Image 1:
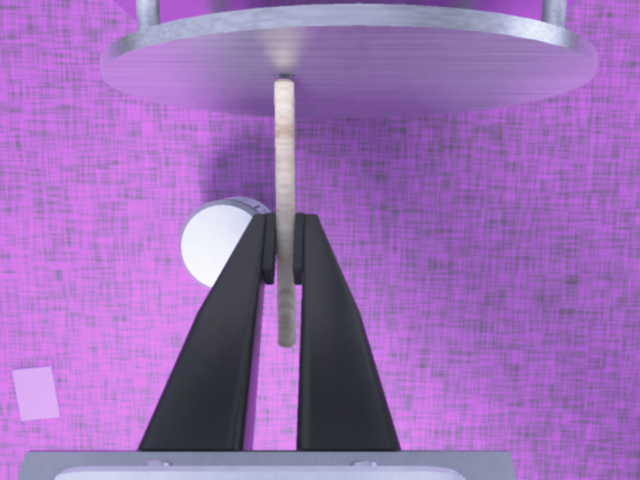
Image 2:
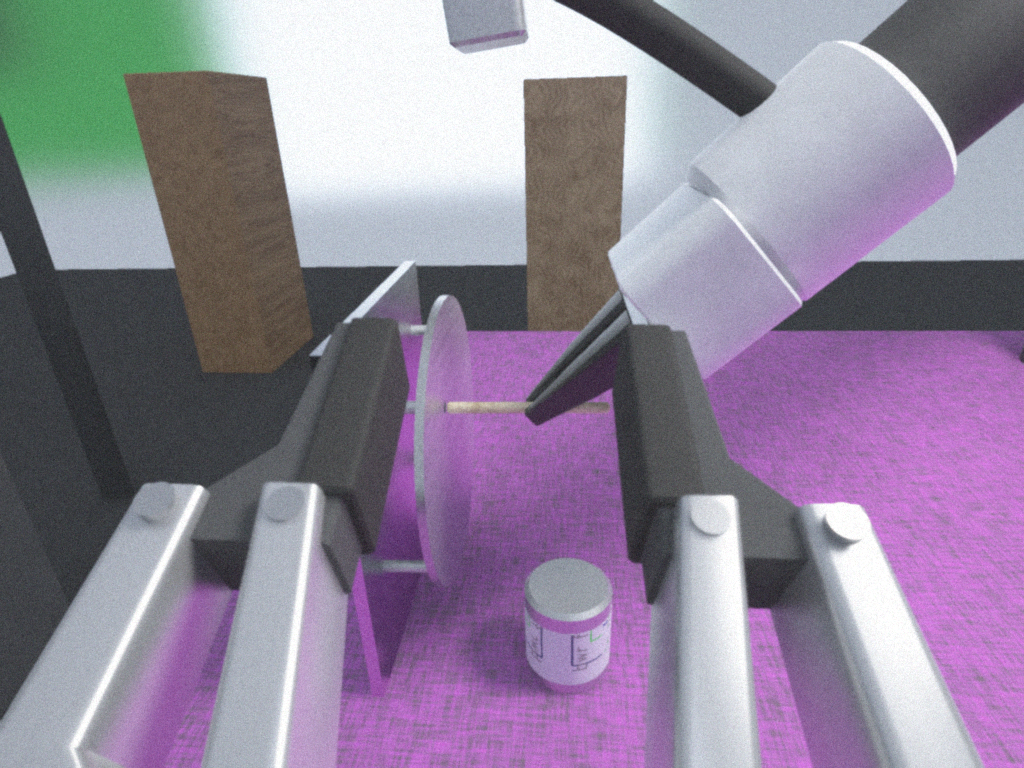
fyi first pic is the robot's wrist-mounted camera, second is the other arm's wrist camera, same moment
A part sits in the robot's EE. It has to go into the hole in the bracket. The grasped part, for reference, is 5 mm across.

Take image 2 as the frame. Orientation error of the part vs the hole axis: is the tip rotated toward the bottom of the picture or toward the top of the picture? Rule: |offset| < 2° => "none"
none
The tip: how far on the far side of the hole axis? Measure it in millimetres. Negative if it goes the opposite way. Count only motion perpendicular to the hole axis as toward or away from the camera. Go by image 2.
0.0
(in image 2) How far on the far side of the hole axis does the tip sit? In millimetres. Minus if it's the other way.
0.0
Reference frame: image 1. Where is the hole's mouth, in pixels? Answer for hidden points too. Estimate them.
(284, 75)
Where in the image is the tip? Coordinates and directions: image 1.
(284, 80)
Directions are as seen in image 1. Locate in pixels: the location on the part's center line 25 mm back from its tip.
(285, 178)
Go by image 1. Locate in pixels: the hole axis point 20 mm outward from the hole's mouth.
(284, 155)
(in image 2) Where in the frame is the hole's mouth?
(444, 407)
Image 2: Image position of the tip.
(447, 407)
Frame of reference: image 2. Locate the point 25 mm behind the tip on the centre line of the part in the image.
(504, 407)
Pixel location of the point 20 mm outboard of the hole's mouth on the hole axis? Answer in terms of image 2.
(490, 407)
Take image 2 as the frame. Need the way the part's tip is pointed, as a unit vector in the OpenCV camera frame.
[-1.00, 0.00, 0.07]
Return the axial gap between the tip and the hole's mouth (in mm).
1.2
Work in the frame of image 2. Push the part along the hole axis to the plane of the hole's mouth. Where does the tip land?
(444, 407)
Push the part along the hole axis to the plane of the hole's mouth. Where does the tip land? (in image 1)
(284, 75)
